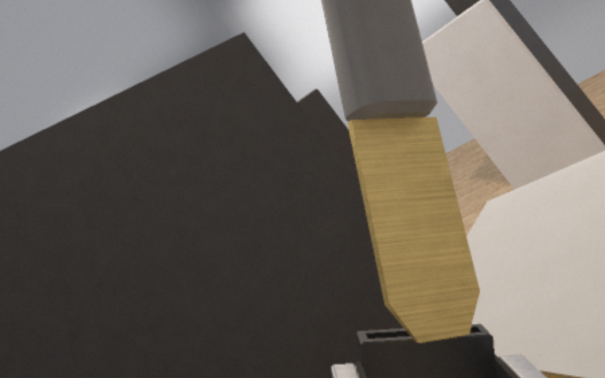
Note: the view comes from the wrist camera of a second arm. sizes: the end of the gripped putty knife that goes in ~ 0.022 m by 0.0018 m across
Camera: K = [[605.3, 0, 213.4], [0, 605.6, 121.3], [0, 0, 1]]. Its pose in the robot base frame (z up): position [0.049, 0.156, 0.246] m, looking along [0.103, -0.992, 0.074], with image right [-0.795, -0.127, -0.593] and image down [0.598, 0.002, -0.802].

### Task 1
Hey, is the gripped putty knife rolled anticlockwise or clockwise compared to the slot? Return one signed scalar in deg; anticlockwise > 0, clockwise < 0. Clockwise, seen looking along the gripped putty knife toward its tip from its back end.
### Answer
24
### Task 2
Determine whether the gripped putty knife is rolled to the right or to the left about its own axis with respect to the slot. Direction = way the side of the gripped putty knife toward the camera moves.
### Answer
right
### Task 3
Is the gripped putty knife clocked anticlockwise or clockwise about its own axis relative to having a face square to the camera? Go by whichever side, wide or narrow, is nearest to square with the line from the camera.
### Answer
anticlockwise
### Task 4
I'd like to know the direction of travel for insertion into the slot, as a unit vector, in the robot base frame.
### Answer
[0.52, -0.06, -0.85]
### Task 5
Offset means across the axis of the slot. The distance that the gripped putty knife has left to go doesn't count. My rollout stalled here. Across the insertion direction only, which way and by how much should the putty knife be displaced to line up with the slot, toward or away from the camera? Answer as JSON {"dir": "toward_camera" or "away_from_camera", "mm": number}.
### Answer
{"dir": "away_from_camera", "mm": 5}
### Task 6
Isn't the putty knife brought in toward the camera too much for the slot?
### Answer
Yes
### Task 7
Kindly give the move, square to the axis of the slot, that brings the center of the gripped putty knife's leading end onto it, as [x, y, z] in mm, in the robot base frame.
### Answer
[2.3, -5.2, 1.8]
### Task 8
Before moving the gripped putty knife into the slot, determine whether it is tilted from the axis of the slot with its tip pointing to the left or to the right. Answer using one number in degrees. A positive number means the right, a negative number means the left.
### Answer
8
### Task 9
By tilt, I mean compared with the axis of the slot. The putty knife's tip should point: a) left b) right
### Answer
a
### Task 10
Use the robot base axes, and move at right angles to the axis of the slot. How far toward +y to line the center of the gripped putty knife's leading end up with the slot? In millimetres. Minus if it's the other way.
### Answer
-5
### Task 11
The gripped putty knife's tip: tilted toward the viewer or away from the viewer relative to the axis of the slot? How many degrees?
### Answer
19° toward
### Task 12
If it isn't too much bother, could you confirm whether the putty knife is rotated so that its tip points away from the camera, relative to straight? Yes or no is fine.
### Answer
No
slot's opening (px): [422, 332]
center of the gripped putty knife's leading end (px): [442, 338]
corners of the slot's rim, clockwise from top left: [365, 333], [477, 326], [482, 332], [367, 339]
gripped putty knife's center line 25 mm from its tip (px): [414, 215]
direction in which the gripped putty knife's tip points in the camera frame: [0.13, 0.95, -0.30]
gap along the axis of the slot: 1 mm
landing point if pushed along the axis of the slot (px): [443, 342]
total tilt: 20°
